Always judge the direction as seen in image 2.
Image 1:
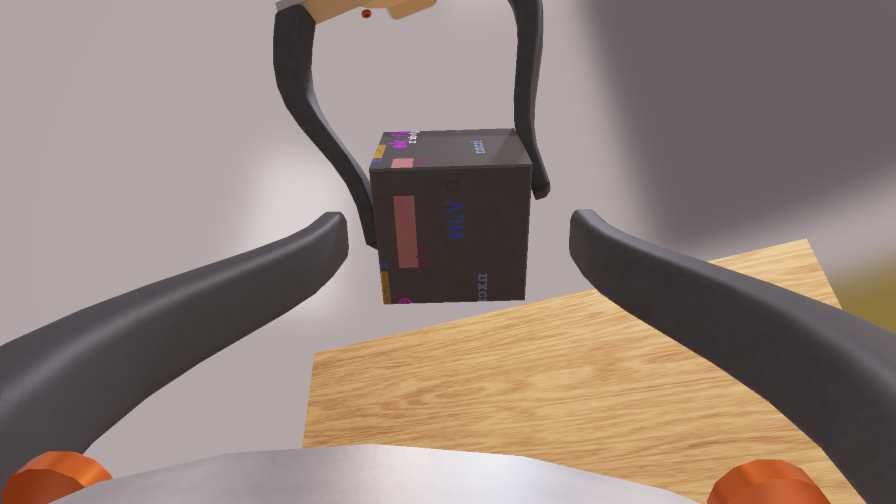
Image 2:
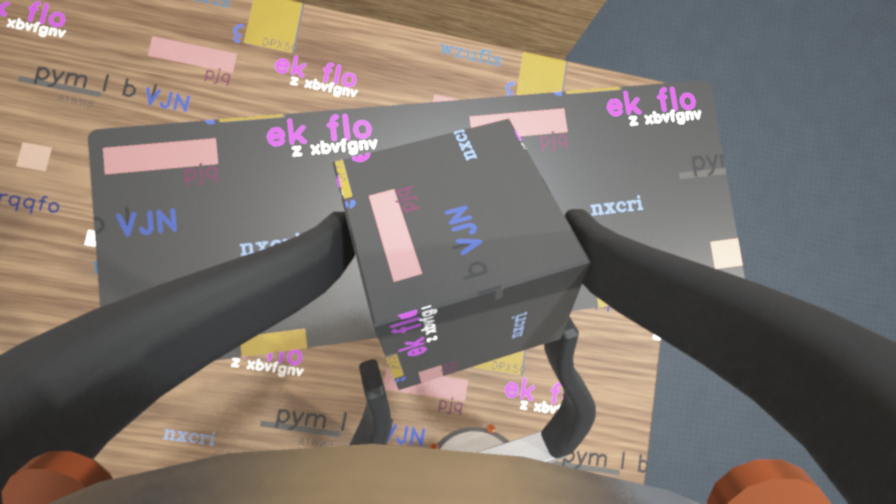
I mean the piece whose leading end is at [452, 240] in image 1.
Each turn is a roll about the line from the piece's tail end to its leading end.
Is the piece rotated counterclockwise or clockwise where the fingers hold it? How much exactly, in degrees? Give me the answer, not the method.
Counterclockwise, 18°

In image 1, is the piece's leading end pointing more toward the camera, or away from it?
Toward
